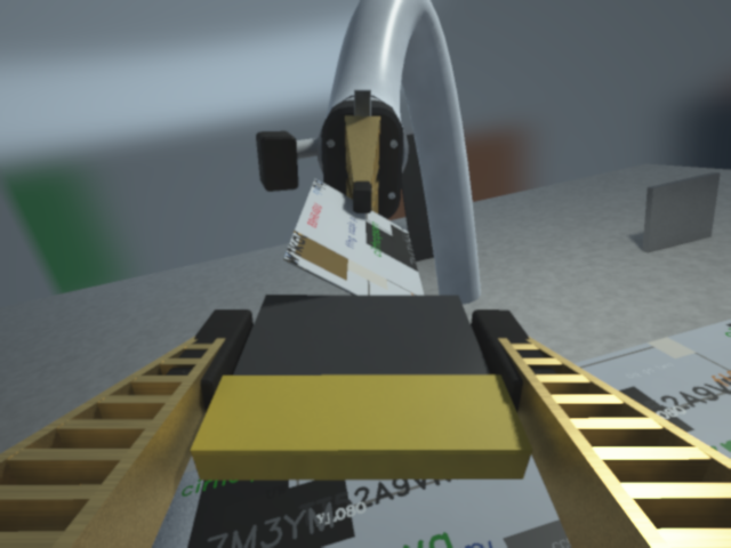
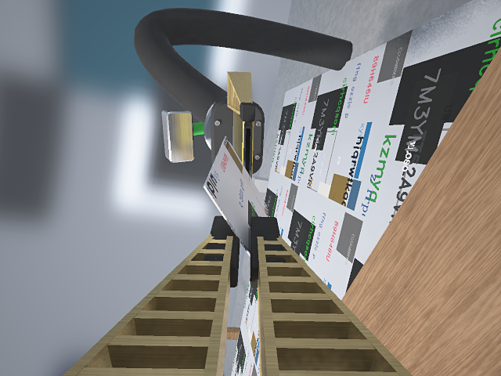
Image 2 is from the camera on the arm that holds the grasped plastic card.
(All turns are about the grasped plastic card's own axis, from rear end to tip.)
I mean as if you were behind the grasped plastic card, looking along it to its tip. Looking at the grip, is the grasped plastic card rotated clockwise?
No

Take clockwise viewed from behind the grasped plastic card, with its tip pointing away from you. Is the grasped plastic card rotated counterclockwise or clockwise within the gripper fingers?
Counterclockwise

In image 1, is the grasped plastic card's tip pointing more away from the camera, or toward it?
Toward

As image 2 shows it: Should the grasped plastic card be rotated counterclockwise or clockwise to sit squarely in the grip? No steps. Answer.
Clockwise
